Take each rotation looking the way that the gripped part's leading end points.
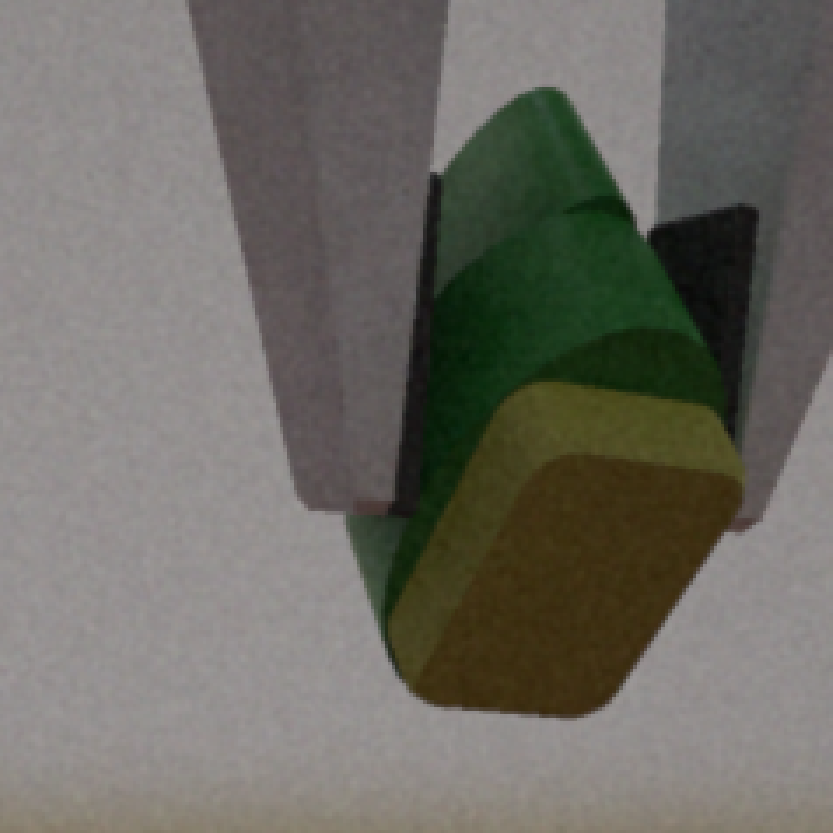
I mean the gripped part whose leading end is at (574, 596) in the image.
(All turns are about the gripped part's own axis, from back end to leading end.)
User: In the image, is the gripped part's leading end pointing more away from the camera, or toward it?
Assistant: Toward
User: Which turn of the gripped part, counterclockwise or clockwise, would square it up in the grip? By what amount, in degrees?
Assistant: 5 deg clockwise
